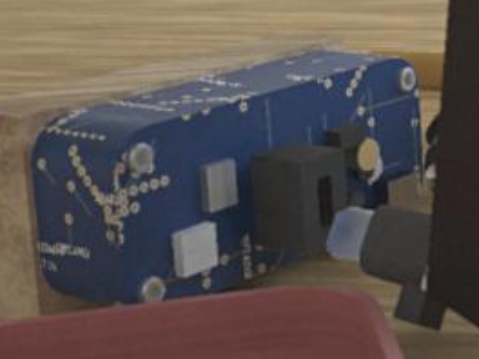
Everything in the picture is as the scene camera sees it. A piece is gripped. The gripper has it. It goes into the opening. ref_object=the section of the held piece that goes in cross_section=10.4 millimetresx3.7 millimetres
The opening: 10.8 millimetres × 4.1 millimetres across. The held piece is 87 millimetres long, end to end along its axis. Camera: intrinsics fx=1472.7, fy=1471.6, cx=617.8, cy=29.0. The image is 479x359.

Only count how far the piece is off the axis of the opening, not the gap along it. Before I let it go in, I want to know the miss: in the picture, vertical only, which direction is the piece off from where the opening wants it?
Down
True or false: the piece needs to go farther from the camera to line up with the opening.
True
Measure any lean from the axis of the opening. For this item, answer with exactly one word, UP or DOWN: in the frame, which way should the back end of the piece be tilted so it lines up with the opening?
UP
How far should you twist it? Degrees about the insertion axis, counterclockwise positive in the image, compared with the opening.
+30
